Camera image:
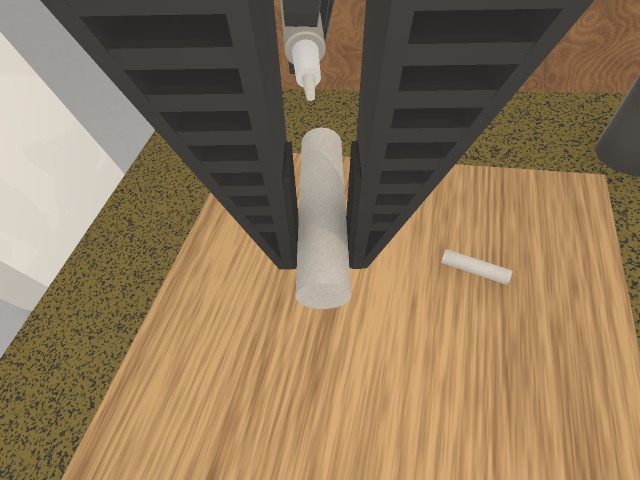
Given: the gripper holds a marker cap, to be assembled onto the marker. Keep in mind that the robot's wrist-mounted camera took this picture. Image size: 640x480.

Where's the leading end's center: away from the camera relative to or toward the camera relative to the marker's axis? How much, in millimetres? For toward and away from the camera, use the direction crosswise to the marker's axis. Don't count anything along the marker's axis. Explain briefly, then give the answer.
Leading end at [321, 143], marker at [310, 97]
Gap along the axis ≈ 21.1 mm
Pushed straight on, it lands at [315, 95]
Its miss has a component of 1.6 px toward the camera
Scale that way ≈ 2.15 px/mm
Offset = 1.6 / 2.15 = 0.7 mm
Answer: 0.7 mm toward
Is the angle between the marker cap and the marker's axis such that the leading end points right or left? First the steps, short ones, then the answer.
Leading end at [321, 143]
50 mm back along its center line: [323, 275]
If it were straight, that would be at [340, 291]
The difference has a component of 14.6 px left
At about 3.85 px/mm, that's 14.6 / 3.85 = 3.8 mm
Its tail end leans asin(3.8 / 50) = 4° that way, so its leading end points right
Answer: right
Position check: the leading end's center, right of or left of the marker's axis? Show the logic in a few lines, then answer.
Leading end at [321, 143], marker at [310, 97]
Gap along the axis ≈ 21.1 mm
Pushed straight on, it lands at [315, 95]
Its miss has a component of 4.7 px right
Scale that way ≈ 2.84 px/mm
Offset = 4.7 / 2.84 = 1.7 mm
Answer: right
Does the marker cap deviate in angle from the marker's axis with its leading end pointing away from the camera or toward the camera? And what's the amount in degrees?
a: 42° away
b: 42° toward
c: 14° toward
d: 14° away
d
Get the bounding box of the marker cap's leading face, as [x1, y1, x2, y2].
[301, 127, 341, 159]
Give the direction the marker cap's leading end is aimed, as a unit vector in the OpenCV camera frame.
[-0.01, -0.80, 0.60]
